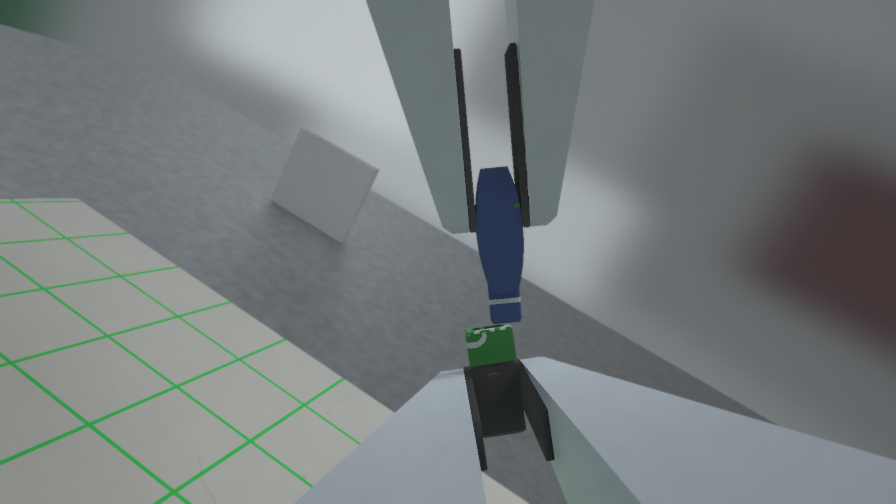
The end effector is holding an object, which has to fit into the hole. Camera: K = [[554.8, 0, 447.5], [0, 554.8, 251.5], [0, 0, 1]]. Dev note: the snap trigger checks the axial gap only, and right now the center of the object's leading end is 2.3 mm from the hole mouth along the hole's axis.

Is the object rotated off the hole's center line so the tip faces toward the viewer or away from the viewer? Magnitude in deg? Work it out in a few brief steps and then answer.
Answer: If it were straight, the object would be seen about 77° from end-on
It's seen about 75° from end-on
Its tail end leans 77 - 75 = 2° toward the viewer, so its tip points away from the viewer
Answer: Away, 2 degrees
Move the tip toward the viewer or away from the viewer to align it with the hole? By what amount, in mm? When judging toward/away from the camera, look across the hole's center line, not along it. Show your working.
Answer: Tip at (506, 322), hole at (487, 327)
Gap along the axis ≈ 2.3 mm
Pushed straight in, it lands at (508, 332)
Its miss has a component of 8.2 px toward the viewer
Scale that way ≈ 1.11 px/mm
Offset = 8.2 / 1.11 = 7.4 mm
Answer: Away, 7.4 mm
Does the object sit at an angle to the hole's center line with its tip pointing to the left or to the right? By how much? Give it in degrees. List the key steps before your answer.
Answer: Tip at (506, 322)
30 mm back along its center line: (494, 175)
If it were straight, that would be at (486, 176)
The difference has a component of 7.9 px to the right
At about 5.03 px/mm, that's 7.9 / 5.03 = 1.6 mm
Its tail end leans asin(1.6 / 30) = 3° that way, so its tip points to the left
Answer: Left, 3 degrees
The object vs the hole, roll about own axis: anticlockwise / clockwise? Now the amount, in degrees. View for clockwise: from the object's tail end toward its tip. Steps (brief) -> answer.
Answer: Across its tip, its midline runs from (492, 323) to (520, 321)
Matched to the hole, that would run from (492, 323) to (520, 320)
So it's rolled about 2° clockwise
Answer: Clockwise, 2 degrees
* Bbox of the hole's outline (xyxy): [471, 324, 503, 330]
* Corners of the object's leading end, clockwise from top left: (492, 322), (519, 320), (520, 321), (493, 324)
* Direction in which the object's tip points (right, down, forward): [0.10, 0.99, 0.13]
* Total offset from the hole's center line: 8.5 mm
